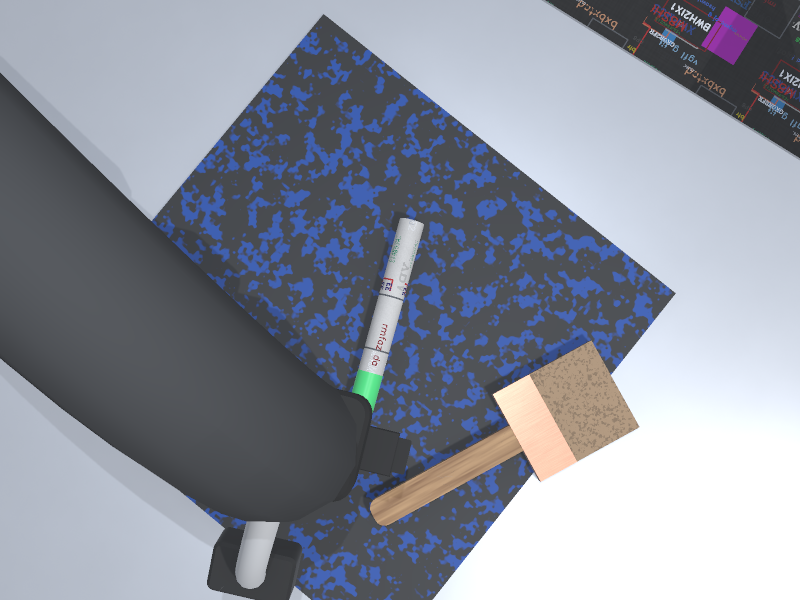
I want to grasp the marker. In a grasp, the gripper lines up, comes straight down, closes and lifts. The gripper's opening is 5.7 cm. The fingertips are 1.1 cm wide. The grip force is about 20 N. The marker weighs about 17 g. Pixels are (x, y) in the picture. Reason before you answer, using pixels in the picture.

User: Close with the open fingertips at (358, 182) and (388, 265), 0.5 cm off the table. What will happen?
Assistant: Way in: a finger hits the marker at (397, 272).
Answer: A finger hits the marker on the way in.
